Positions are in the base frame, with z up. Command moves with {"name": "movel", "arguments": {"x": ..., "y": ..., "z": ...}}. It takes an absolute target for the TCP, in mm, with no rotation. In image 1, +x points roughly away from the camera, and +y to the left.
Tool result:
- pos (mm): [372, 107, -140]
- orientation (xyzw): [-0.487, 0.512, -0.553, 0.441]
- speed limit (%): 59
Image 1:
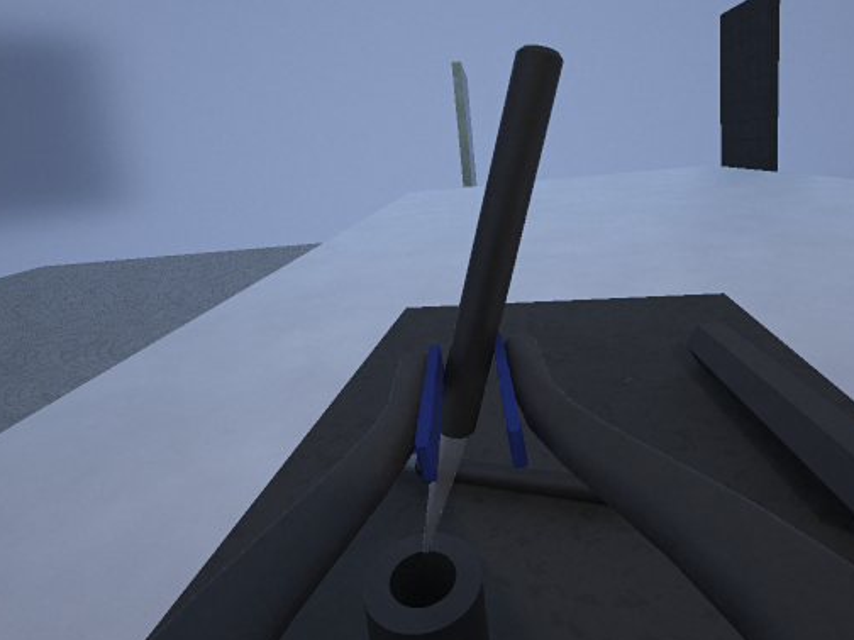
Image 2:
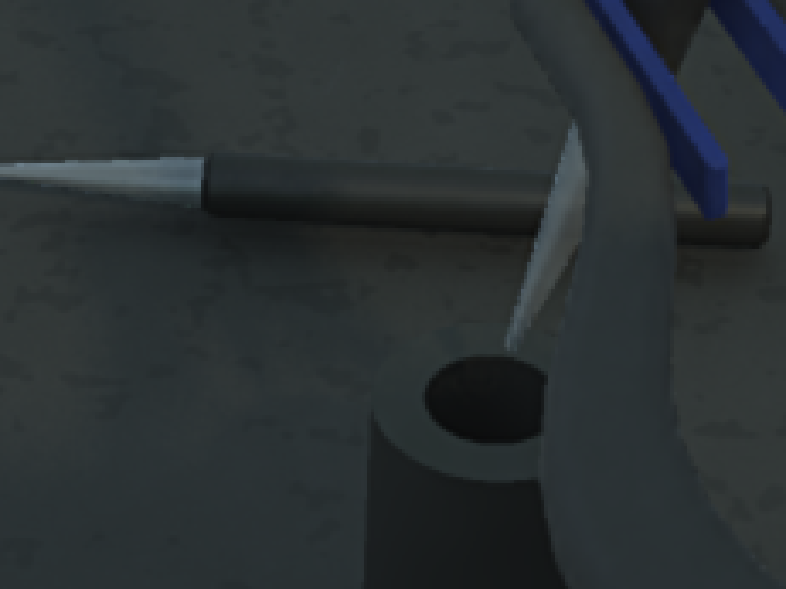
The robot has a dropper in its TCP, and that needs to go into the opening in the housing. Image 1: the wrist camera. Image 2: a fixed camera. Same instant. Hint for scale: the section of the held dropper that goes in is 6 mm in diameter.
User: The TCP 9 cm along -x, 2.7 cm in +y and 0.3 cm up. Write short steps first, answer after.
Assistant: Now at [372, 107, -140]
Move by [-90, 27, 3]
x: 372 - 90 = 282
y: 107 + 27 = 134
z: -140 + 3 = -137
Answer: {"name": "movel", "arguments": {"x": 282, "y": 134, "z": -137}}
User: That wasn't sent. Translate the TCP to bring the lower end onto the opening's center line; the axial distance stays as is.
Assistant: {"name": "movel", "arguments": {"x": 373, "y": 108, "z": -140}}
